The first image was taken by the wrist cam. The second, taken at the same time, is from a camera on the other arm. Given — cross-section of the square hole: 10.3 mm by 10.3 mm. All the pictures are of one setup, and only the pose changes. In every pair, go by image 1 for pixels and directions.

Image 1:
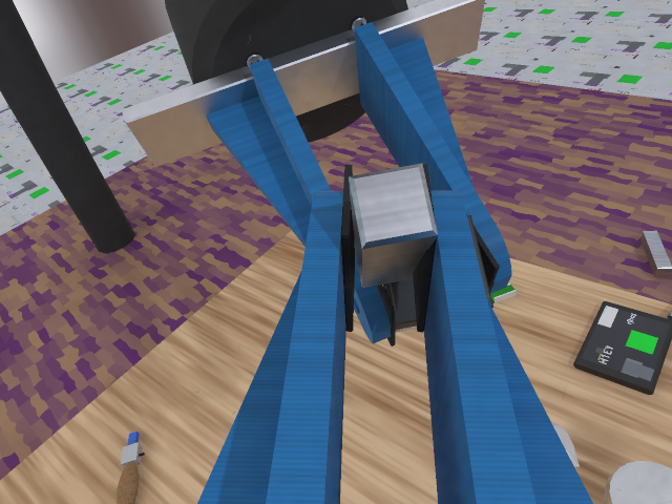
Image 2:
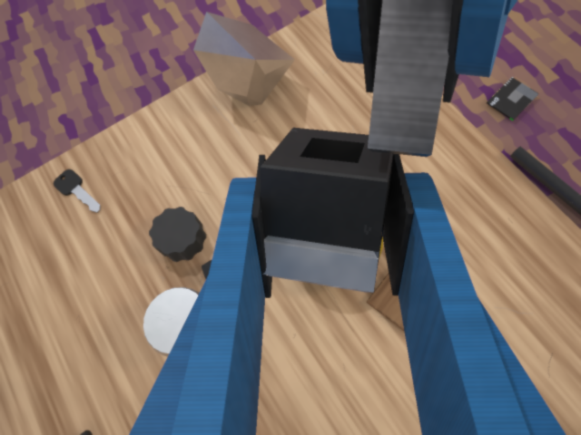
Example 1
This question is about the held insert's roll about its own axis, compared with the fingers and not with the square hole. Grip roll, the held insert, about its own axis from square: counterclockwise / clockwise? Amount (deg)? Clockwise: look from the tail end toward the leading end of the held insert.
11 degrees counterclockwise

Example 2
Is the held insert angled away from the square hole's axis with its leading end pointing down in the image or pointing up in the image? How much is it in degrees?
3 degrees up

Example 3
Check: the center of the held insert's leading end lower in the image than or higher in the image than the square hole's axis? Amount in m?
0.0010 m higher

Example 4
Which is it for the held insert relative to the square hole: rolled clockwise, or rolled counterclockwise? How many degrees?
0 degrees

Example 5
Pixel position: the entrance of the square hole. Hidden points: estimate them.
(435, 268)

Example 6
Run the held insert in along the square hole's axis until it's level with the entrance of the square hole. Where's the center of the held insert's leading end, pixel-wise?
(380, 264)

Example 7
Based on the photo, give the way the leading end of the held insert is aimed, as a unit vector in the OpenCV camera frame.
[0.03, 0.18, 0.98]

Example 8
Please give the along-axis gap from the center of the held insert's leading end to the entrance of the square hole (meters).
0.0030

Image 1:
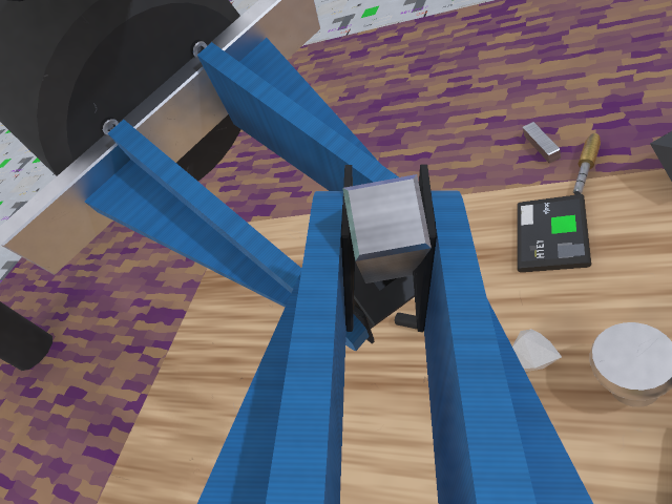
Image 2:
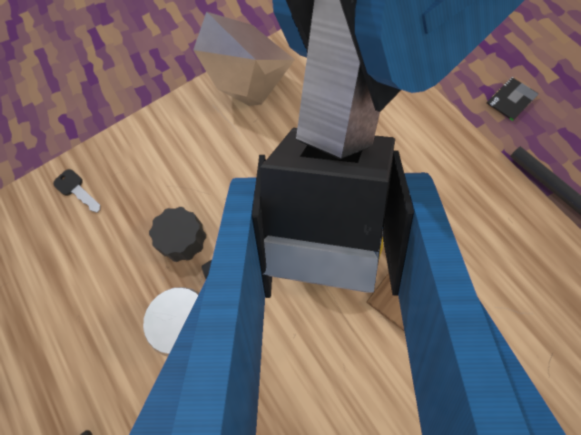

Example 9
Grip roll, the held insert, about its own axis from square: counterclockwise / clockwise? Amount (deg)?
10 degrees counterclockwise

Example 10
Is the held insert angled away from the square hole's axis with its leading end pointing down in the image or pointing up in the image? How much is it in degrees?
4 degrees up

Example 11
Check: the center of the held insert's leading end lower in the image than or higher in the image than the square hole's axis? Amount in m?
0.0000 m

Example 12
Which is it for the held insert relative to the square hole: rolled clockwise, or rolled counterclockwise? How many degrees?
26 degrees clockwise

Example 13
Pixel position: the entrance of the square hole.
(384, 257)

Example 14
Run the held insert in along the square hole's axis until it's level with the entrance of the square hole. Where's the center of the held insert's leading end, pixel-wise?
(384, 257)

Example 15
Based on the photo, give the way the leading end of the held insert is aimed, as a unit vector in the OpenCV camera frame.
[0.07, 0.13, 0.99]

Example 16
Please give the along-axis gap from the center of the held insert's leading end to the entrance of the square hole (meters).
0.0008

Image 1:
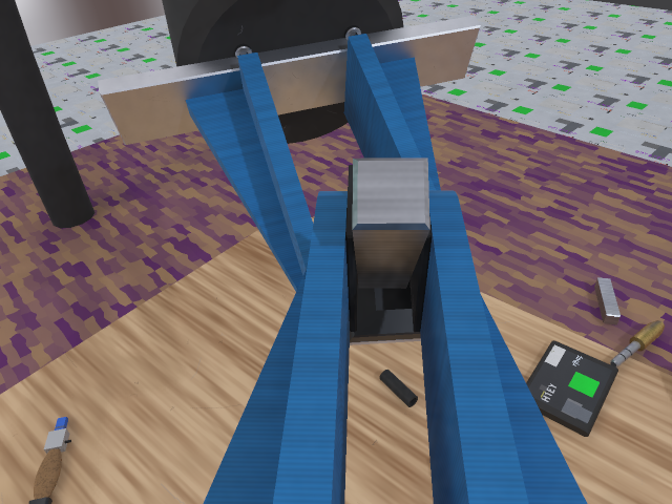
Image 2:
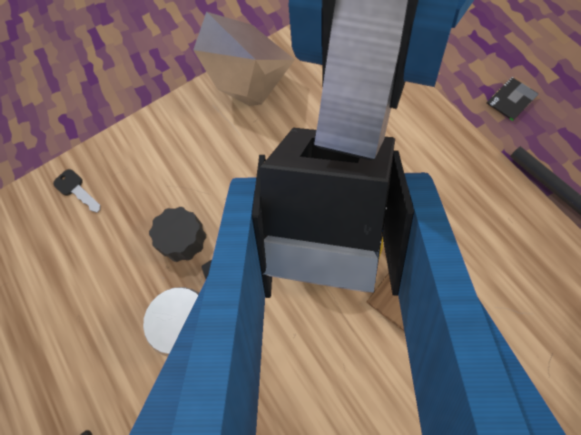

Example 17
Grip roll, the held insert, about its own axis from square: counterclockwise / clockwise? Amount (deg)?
0 degrees

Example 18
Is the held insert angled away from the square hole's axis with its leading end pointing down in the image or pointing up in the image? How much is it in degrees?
1 degree up

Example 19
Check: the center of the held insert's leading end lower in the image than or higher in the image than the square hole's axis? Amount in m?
0.0038 m higher

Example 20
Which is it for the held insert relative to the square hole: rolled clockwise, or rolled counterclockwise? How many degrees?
4 degrees clockwise

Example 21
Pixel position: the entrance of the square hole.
(397, 285)

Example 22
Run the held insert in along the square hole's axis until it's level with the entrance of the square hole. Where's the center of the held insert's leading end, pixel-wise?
(380, 268)

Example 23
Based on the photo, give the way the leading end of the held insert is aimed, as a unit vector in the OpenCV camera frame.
[0.04, 0.24, 0.97]

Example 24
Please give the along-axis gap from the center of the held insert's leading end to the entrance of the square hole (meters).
0.0026

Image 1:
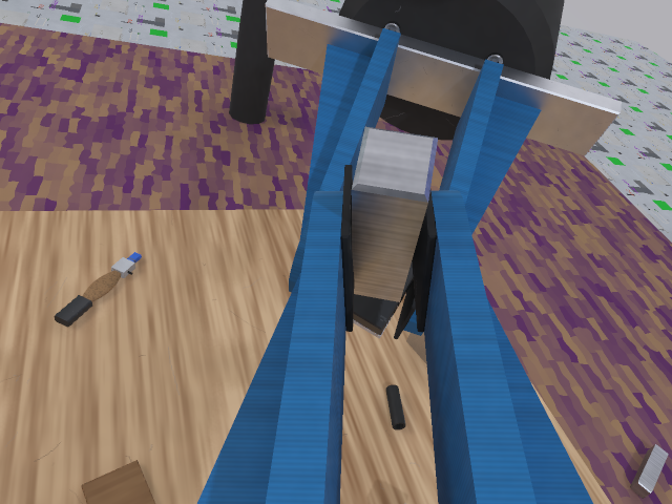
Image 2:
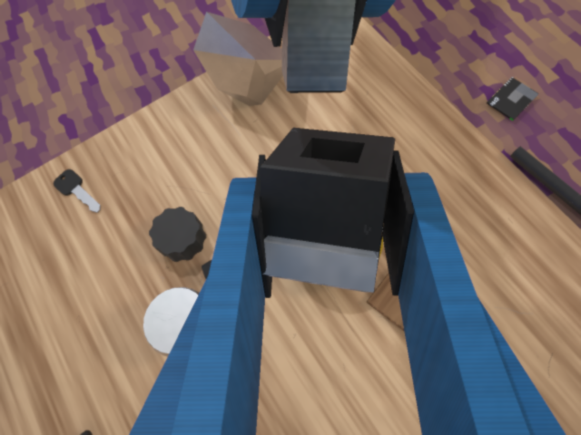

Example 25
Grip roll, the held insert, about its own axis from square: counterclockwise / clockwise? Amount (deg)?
10 degrees clockwise

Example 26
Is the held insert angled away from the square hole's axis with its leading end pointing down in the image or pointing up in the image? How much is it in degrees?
8 degrees down

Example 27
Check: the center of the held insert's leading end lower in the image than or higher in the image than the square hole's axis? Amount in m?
0.0044 m lower

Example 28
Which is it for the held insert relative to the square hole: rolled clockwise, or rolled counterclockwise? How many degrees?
20 degrees counterclockwise

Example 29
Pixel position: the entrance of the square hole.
(365, 267)

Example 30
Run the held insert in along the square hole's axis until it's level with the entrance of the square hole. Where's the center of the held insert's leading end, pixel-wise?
(378, 286)

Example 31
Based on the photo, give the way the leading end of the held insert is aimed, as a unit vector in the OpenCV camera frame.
[0.01, 0.38, 0.92]

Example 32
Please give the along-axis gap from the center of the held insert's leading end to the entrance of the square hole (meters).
0.0110

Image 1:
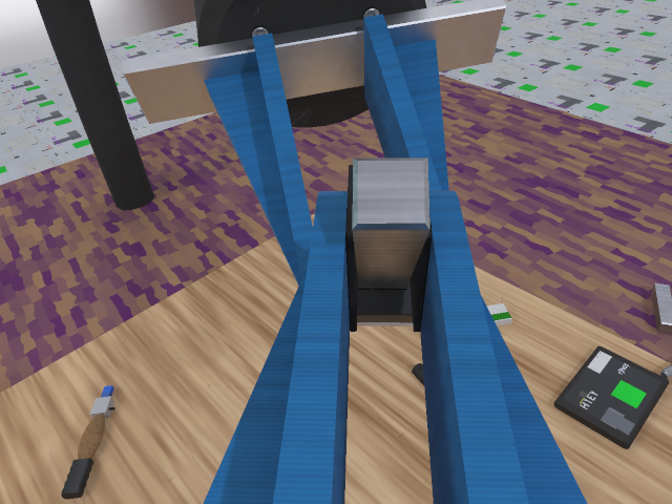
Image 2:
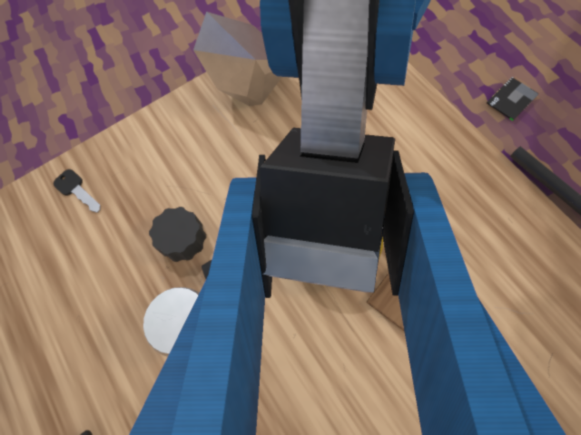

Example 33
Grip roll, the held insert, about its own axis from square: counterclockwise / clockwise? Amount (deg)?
0 degrees

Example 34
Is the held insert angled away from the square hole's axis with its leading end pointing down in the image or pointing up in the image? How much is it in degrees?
0 degrees

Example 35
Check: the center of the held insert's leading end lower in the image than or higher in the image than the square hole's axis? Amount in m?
0.0000 m

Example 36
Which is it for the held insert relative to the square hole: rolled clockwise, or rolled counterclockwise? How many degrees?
0 degrees

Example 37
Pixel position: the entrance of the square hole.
(382, 266)

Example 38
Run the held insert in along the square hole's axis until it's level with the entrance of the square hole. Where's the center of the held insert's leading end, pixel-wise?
(382, 266)

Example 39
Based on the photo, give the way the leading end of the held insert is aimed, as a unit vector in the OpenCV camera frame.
[0.04, 0.24, 0.97]

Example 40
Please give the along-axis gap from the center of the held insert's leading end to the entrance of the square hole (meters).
0.0002
